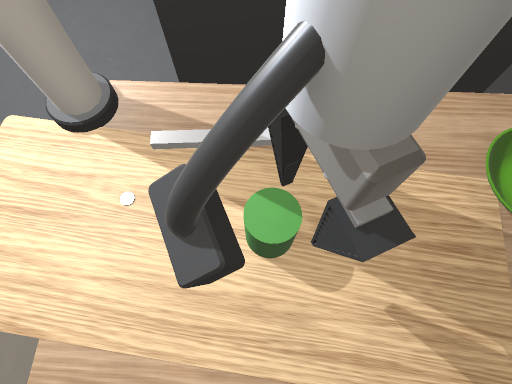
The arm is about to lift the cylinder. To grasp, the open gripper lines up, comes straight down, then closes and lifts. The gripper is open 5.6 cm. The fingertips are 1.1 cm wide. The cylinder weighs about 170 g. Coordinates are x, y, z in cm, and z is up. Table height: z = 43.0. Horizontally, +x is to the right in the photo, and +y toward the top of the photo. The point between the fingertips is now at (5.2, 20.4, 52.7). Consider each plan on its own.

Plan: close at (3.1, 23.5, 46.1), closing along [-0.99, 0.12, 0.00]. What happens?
It slips out as the fingers close.

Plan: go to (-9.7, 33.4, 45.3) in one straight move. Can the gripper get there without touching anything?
No

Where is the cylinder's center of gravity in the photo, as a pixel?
(271, 225)

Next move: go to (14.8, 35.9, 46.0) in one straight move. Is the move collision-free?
Yes
